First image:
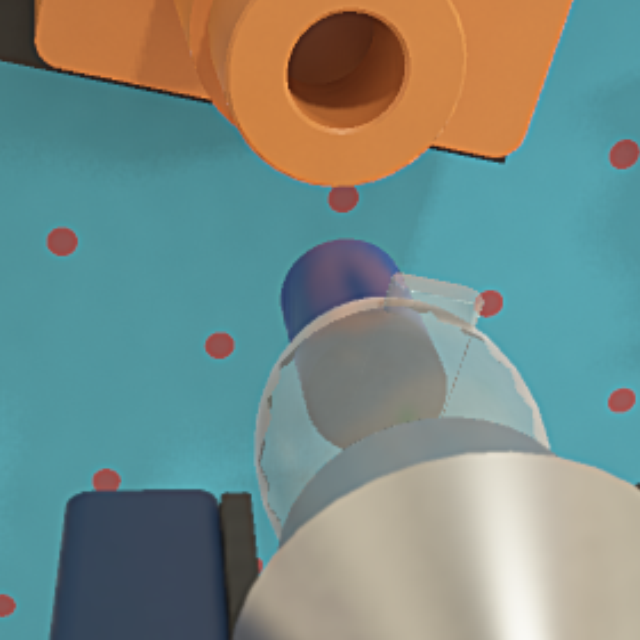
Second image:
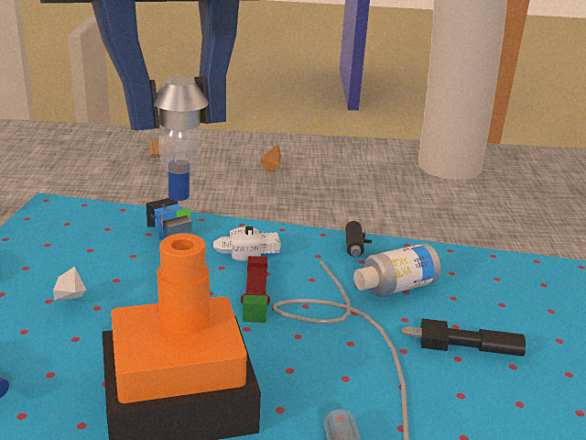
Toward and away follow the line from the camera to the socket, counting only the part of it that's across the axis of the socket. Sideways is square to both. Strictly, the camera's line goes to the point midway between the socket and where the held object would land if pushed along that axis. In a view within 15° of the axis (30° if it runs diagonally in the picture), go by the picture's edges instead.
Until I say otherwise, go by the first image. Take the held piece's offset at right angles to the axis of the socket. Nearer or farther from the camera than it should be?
farther

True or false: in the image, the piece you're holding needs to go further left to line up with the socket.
False

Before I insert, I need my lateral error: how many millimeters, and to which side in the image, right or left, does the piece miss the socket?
9.9 mm, left

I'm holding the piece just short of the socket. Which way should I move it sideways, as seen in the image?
Right.
